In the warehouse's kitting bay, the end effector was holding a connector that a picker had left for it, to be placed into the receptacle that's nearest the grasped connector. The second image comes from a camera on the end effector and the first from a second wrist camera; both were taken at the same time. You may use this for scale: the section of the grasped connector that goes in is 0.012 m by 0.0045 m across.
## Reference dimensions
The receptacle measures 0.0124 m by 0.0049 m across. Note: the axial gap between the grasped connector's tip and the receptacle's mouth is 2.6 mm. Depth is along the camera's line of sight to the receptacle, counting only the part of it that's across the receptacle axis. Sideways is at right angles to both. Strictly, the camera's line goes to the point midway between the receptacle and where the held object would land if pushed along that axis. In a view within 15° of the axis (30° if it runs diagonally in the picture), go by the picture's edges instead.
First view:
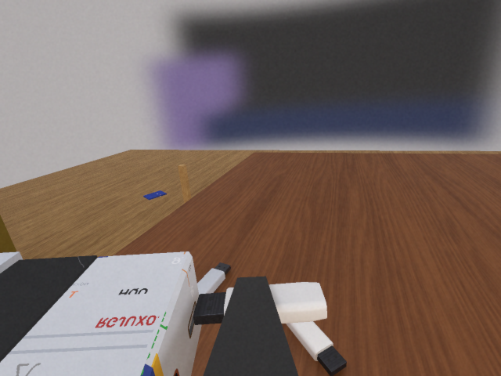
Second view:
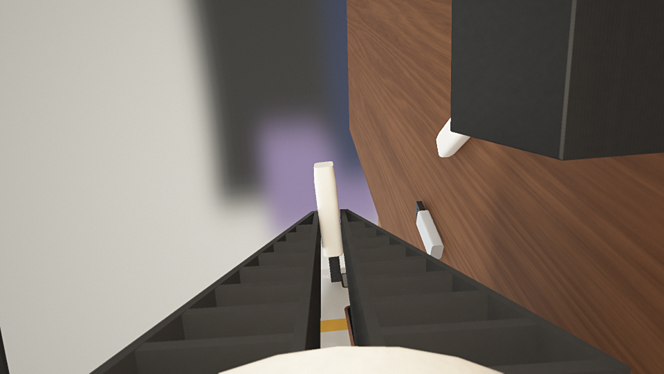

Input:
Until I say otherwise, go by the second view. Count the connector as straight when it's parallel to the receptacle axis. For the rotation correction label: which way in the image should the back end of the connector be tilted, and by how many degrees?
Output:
Right, 2°
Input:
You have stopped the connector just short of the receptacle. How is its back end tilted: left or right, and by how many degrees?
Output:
Left, 2°
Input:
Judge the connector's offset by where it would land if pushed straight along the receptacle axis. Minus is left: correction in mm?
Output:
5.4 mm
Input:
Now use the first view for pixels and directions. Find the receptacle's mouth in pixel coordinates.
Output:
x=192, y=318
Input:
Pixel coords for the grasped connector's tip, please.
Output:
x=197, y=308
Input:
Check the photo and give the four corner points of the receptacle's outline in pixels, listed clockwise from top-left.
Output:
x=195, y=302, x=196, y=311, x=190, y=336, x=188, y=327
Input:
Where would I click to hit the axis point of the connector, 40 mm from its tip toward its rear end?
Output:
x=297, y=301
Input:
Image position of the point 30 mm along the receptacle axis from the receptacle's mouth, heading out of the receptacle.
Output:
x=266, y=315
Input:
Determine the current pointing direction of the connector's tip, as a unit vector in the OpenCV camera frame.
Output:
[-0.99, 0.10, 0.05]
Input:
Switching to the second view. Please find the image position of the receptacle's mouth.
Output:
x=348, y=279
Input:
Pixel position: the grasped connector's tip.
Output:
x=336, y=275
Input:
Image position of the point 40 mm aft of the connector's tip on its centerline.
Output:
x=326, y=187
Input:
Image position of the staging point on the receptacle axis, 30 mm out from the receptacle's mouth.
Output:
x=344, y=214
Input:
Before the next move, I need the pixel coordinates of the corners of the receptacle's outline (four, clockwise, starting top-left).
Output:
x=341, y=274, x=352, y=273, x=355, y=285, x=344, y=286
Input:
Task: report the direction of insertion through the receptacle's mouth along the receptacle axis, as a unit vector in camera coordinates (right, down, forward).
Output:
[0.07, 0.98, 0.21]
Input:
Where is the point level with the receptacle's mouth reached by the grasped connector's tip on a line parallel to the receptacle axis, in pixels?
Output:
x=336, y=281
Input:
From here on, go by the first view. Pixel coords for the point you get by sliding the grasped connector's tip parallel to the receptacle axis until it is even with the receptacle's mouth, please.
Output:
x=190, y=309
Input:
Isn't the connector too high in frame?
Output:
Yes
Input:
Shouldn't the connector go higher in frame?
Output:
No
